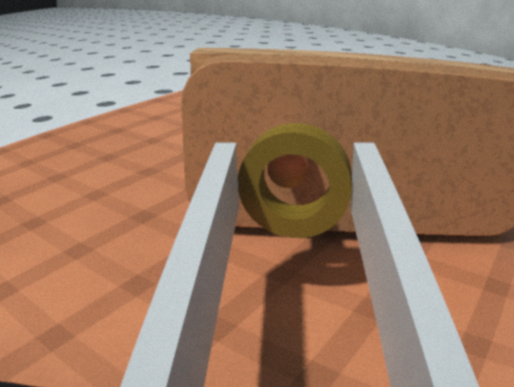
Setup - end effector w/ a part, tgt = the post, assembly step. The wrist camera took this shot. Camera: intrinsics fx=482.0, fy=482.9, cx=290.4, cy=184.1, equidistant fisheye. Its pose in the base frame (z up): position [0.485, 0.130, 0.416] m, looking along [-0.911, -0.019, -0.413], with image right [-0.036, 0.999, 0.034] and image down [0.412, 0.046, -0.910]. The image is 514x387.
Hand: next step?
Tilt the part's back end 5 degrees right, pivoting on its leading end. Move the part 2 mm left. Then guide it straight on.

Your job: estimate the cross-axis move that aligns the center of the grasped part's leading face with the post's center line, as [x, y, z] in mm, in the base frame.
[0.0, -2.2, -0.1]

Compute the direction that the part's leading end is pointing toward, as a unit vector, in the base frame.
[-1.00, 0.09, -0.01]

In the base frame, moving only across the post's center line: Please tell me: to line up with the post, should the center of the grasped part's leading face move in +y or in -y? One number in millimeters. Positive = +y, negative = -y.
-2

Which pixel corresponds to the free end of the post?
(287, 169)

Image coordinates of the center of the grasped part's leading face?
(297, 175)

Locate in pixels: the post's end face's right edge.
(307, 171)

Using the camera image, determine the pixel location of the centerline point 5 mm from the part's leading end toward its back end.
(294, 184)

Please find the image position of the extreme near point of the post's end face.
(288, 150)

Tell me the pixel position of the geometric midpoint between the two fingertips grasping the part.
(294, 175)

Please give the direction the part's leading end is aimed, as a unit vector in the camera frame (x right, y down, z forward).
[0.12, -0.40, 0.91]

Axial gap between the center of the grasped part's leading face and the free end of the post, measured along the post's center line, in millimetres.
3 mm

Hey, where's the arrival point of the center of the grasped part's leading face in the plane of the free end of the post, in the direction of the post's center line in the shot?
(297, 169)
